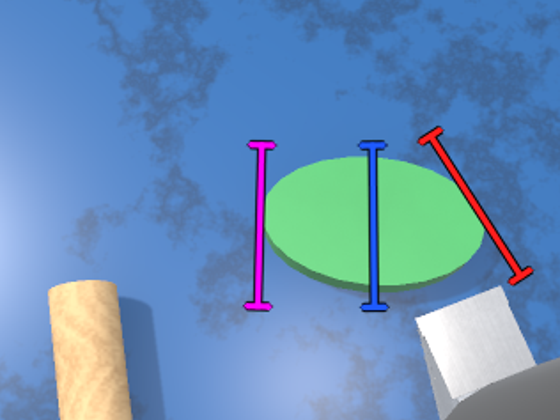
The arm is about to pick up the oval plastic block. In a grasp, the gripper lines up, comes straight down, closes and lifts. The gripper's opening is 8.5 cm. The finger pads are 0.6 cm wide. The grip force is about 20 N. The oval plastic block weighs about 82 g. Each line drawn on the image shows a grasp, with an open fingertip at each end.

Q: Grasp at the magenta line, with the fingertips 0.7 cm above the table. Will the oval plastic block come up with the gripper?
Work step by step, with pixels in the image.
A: Open fingertips: [257, 306] and [261, 145]
Way in: clear.
The fingers overlap it by 0.9 cm from their tips.
They only catch its edge, so the first finger pushes it aside.
Answer: No.
